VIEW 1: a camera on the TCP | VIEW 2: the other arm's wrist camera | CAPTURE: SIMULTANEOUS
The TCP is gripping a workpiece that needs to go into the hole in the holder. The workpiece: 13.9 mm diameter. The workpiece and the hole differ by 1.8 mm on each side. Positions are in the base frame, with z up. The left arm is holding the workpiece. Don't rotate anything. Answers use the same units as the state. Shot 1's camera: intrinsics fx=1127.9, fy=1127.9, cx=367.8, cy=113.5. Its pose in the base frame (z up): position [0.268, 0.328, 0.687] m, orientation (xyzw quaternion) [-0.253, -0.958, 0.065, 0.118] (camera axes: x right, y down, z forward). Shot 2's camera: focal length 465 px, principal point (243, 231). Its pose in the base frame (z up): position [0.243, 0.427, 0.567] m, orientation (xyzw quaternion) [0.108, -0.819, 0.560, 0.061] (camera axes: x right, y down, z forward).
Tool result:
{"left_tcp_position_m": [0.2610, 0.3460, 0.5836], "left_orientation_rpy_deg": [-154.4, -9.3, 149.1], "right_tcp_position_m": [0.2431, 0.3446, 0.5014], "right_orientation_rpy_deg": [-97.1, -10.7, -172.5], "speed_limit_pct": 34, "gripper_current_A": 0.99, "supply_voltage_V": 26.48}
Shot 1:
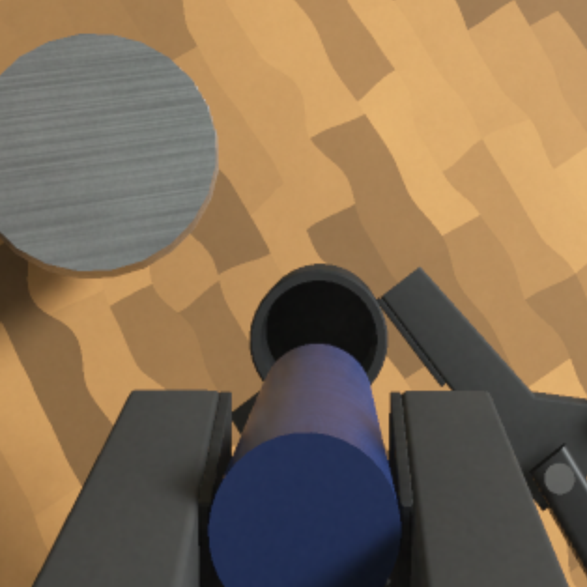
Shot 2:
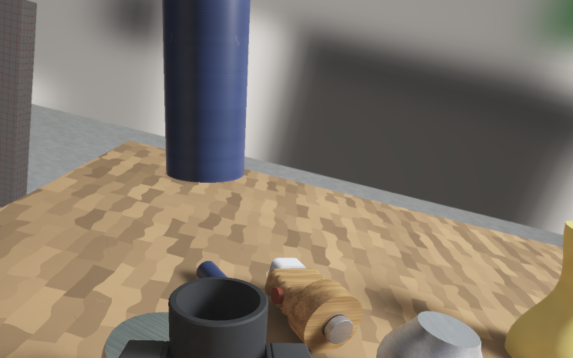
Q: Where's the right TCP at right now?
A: [0.2431, 0.3446, 0.5014]

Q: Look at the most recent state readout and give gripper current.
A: 0.99 A

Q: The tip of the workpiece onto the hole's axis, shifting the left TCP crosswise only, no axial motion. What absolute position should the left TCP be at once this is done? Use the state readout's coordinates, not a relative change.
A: [0.2588, 0.3420, 0.5840]
